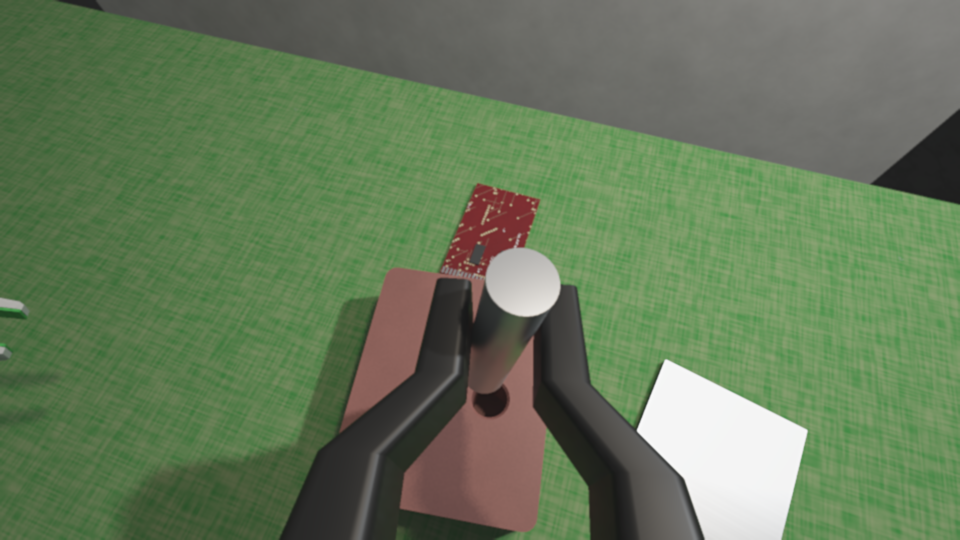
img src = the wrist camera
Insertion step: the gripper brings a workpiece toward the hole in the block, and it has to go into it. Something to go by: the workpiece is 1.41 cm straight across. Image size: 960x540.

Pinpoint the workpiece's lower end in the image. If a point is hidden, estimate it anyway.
(484, 371)
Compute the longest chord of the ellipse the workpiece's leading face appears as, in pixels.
44
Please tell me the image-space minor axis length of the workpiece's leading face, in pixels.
43
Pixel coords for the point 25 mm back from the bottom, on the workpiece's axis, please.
(493, 348)
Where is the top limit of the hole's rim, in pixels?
(489, 380)
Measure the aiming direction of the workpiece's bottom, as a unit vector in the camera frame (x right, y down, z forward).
[-0.10, 0.44, 0.89]
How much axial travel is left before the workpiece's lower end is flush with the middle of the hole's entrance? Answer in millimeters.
Hard to tell when looking along the axis: roughly 30 to 50 mm. A look from the side would help.
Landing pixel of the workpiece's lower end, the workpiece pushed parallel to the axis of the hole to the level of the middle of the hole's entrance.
(484, 398)
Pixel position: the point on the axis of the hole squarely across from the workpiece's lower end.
(489, 371)
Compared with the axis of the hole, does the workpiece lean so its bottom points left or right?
left
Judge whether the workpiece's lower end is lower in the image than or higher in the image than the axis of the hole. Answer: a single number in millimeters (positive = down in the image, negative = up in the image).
-0.1
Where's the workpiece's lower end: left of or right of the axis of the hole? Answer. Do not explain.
left
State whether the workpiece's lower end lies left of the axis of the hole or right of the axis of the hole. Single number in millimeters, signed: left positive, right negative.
1.8
